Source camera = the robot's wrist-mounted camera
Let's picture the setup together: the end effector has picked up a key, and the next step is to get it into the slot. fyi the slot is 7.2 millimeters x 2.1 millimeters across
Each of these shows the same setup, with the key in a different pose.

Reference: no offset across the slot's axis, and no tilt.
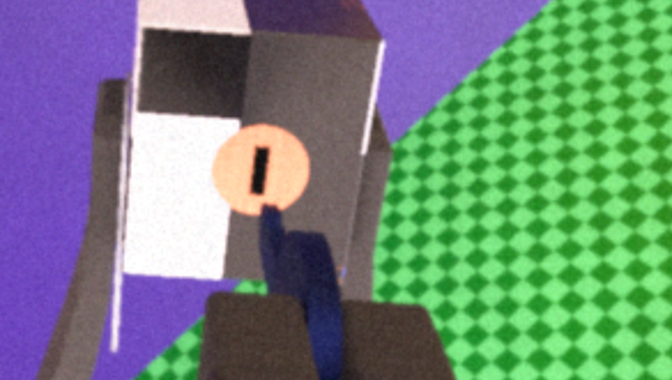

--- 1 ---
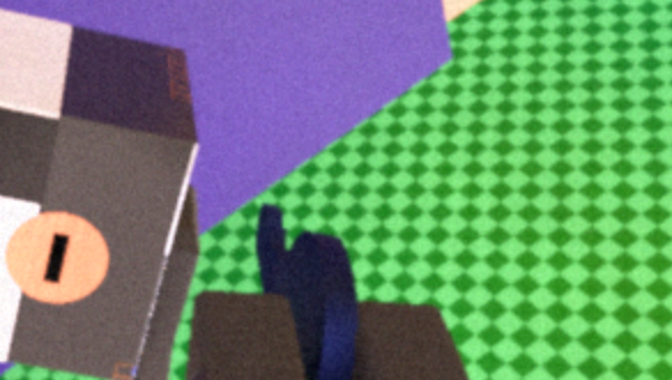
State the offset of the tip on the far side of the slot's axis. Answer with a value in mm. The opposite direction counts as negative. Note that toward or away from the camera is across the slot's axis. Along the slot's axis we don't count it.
-5

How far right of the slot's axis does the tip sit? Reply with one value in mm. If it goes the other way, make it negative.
27

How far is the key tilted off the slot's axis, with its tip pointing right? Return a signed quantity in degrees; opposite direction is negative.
1

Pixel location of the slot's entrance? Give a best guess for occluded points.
[56, 258]

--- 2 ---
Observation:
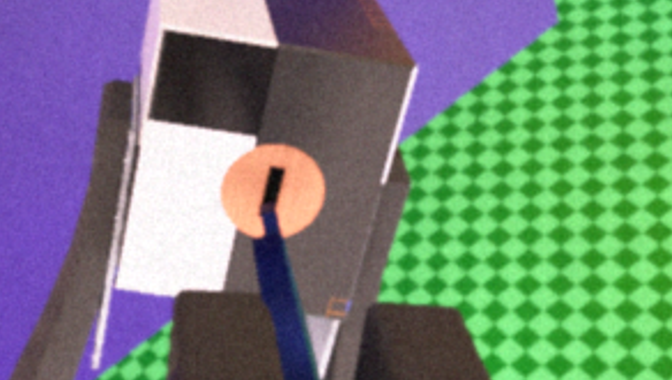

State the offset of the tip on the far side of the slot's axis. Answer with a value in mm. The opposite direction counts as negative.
1

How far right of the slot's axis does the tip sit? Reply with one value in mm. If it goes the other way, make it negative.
-1

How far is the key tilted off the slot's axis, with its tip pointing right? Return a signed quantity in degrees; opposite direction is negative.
0

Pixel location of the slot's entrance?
[271, 192]
